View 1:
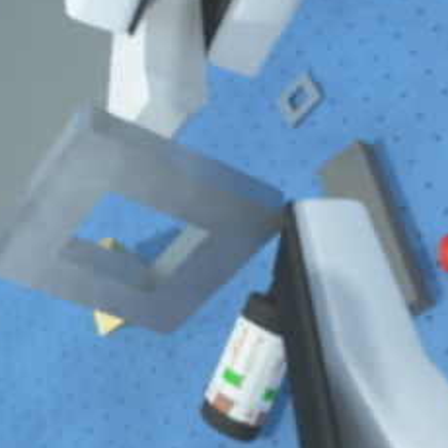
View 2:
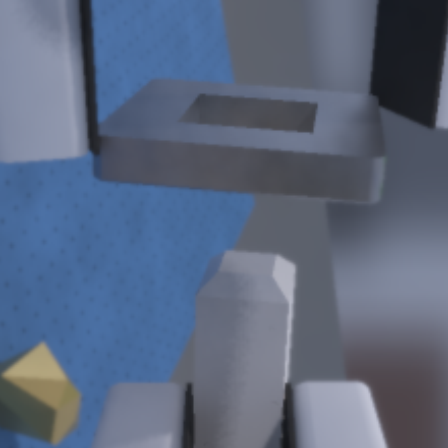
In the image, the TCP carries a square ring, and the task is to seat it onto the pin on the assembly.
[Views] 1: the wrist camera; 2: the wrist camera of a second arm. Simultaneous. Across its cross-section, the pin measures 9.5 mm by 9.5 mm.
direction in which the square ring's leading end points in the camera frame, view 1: [0.01, -0.63, 0.78]
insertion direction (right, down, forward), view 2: [-0.05, 0.90, 0.43]
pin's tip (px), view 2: (248, 262)
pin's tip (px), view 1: (157, 121)
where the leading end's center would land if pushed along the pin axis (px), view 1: (133, 163)
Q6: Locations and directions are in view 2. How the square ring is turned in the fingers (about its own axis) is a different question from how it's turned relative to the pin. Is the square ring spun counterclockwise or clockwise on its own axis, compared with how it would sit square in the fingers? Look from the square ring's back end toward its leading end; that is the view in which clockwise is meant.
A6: clockwise
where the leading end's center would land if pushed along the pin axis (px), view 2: (247, 233)
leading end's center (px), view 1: (132, 216)
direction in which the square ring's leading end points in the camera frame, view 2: [-0.06, 0.90, 0.43]
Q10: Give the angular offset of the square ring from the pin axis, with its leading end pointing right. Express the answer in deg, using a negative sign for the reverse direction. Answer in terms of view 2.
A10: -1
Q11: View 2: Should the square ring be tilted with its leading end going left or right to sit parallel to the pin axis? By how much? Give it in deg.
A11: right, 1 degree
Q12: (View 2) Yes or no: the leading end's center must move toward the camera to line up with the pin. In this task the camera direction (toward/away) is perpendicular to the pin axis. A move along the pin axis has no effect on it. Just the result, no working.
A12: yes
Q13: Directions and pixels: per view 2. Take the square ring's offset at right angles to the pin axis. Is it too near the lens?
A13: No
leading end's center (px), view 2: (250, 153)
